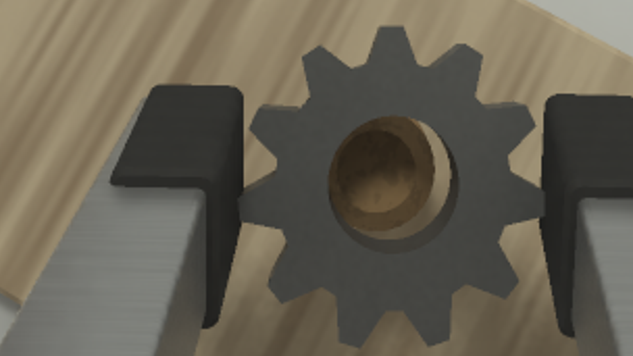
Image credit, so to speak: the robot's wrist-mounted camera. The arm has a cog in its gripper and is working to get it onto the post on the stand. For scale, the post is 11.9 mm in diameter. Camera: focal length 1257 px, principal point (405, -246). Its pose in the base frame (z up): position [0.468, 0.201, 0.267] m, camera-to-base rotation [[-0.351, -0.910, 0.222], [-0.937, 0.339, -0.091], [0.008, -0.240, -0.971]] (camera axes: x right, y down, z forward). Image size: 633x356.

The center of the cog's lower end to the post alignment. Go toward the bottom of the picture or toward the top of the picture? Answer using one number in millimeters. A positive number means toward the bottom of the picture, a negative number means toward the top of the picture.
-0.3

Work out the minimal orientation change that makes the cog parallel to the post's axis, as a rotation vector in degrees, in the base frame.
[-2, 2, 0]

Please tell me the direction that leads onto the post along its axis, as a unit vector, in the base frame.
[0.00, 0.00, -1.00]

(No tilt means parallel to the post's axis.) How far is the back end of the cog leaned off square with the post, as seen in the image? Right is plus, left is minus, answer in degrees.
3°
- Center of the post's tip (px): (376, 171)
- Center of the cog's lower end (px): (389, 174)
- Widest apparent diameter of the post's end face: 83 px
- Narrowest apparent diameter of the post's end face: 78 px
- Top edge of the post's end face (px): (376, 129)
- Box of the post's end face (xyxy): [336, 130, 415, 212]
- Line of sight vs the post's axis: 5°
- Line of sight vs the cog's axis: 6°

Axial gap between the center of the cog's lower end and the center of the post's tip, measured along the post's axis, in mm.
Can't tell exactly when looking along the axis: probably 0 to 13 mm. A look from the side would settle it.
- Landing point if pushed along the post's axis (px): (389, 173)
